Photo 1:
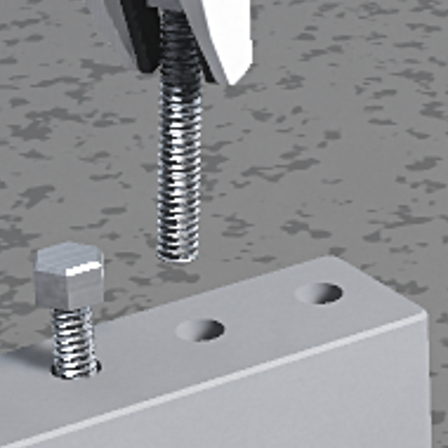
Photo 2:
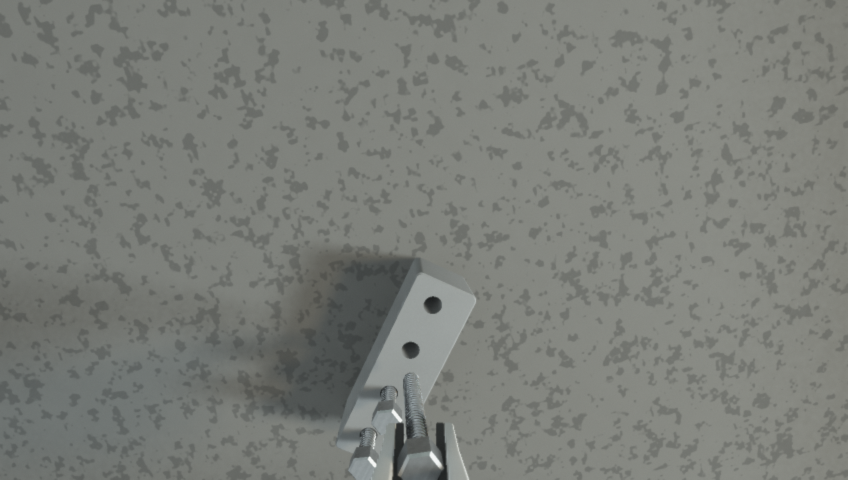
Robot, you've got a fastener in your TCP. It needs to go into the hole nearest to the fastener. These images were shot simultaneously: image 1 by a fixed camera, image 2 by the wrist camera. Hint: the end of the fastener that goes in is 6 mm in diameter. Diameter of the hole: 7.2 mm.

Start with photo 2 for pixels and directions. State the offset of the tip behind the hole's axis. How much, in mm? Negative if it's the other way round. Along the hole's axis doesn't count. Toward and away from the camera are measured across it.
+4
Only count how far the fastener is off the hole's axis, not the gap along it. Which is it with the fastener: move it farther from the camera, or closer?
Move it closer to the camera, 4 mm.
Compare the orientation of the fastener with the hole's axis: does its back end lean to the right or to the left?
Right
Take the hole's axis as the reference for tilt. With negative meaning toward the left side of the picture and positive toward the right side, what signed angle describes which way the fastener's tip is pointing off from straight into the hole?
-3°
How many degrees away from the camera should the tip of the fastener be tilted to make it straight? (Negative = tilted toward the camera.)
-4°
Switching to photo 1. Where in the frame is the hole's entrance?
(199, 330)
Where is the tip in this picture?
(177, 256)
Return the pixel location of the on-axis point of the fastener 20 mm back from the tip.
(179, 121)
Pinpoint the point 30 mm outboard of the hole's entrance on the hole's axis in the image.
(188, 135)
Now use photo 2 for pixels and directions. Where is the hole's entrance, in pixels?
(410, 350)
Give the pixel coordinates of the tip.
(411, 379)
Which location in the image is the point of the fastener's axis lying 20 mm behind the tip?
(414, 413)
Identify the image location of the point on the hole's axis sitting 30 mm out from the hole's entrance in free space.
(411, 397)
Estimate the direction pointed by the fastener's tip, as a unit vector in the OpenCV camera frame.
[-0.09, -0.09, 0.99]
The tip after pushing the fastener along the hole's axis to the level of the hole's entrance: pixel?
(410, 360)
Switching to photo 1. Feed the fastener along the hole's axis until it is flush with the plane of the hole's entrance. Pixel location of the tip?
(182, 342)
